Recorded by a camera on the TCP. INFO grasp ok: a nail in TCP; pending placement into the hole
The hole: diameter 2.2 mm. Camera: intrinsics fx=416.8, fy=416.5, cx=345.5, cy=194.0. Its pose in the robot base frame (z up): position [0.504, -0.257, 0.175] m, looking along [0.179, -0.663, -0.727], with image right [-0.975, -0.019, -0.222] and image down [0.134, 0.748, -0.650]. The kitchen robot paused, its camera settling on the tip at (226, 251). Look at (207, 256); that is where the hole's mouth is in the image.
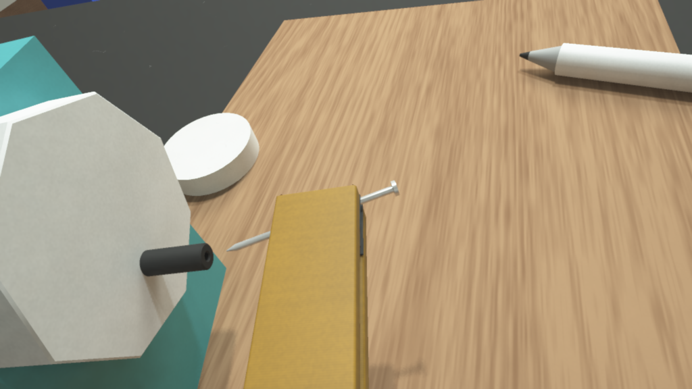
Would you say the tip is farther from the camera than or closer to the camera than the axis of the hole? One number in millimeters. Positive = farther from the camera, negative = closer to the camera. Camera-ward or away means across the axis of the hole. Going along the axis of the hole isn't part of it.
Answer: 1.6
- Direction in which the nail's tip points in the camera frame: [-0.94, 0.35, 0.05]
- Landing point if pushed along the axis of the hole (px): (210, 252)
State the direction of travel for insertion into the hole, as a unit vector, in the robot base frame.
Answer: [1.00, 0.00, 0.00]
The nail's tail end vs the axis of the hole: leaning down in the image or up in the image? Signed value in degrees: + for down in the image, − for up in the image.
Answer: -13.4
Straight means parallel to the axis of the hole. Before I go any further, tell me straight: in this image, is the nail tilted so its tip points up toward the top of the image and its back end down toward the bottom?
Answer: No
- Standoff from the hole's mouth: 4.5 mm
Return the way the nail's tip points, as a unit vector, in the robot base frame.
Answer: [0.97, 0.25, -0.05]
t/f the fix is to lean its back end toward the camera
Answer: true
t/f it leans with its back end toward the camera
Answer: false
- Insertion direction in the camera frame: [-0.97, 0.13, 0.18]
